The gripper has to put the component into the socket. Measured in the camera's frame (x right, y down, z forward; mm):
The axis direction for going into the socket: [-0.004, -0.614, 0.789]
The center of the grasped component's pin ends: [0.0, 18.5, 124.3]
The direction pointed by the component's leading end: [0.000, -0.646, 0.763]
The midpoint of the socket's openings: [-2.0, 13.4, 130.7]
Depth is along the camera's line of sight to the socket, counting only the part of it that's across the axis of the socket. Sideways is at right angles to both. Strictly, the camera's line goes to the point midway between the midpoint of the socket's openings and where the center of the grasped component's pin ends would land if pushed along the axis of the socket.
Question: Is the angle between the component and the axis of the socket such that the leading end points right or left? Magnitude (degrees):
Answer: 0 degrees

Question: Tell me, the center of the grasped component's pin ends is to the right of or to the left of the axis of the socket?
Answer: Right

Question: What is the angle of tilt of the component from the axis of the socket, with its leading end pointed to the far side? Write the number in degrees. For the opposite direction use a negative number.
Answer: -2
